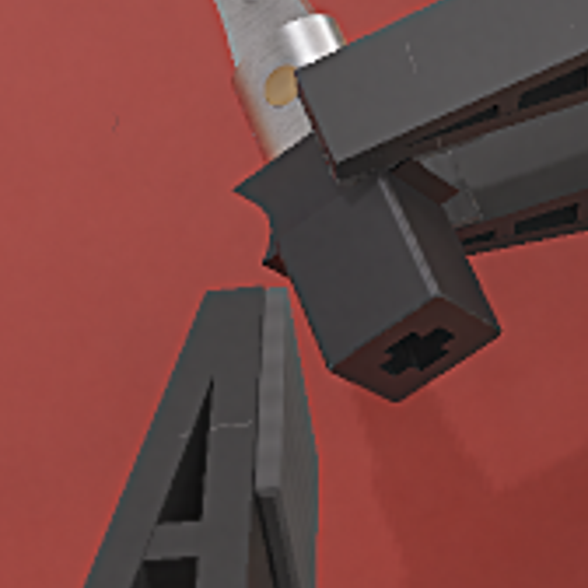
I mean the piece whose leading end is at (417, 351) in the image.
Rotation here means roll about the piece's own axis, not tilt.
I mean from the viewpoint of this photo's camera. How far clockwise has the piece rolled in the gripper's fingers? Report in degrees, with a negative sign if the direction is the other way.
-30
